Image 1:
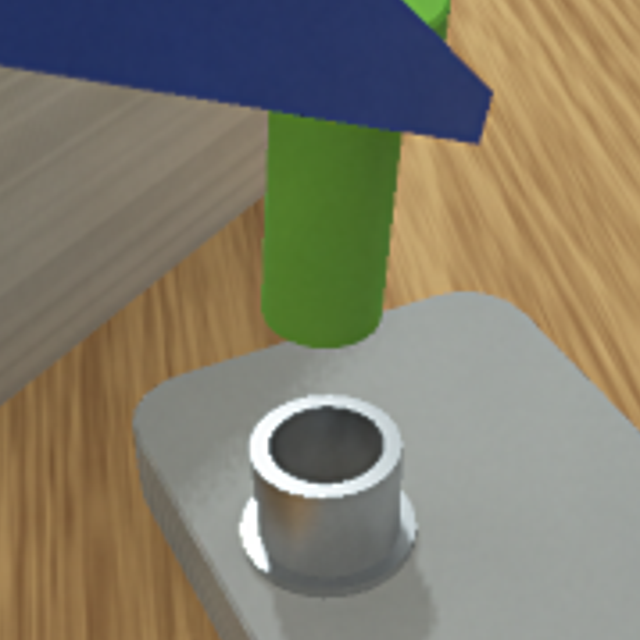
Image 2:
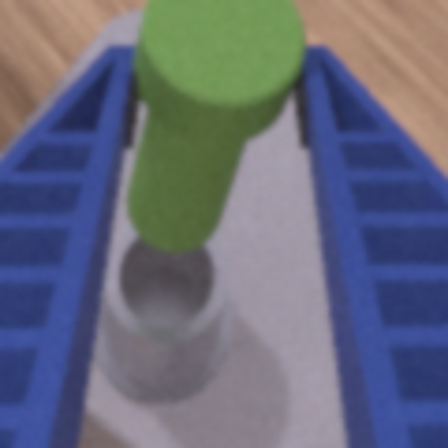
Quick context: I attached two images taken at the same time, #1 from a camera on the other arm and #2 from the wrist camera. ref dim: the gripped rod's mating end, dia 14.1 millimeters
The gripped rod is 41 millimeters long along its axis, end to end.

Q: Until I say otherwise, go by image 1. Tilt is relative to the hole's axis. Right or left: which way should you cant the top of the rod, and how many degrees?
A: Left, 5 degrees
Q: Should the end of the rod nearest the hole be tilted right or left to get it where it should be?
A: right
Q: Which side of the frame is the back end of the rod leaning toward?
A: Right
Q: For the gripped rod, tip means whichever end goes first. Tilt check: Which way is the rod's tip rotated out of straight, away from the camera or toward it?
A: The tip is rotated 3° away from the camera.
